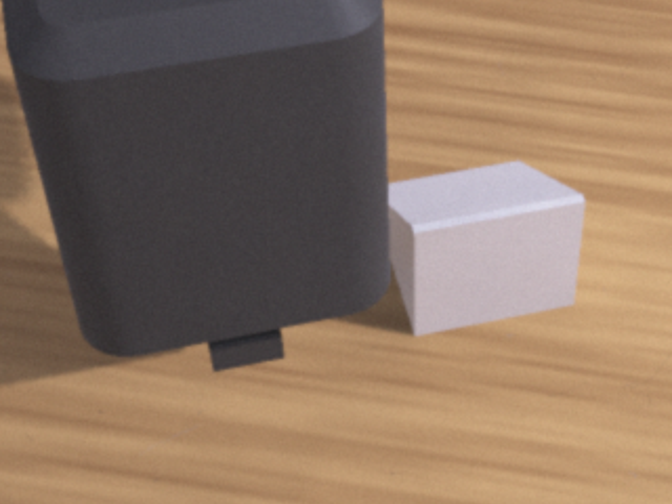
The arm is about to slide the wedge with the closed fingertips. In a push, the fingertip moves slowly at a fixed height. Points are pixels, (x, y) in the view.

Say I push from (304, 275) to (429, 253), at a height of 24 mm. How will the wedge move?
It slides, and turns counterclockwise by about 15° (seen from above).
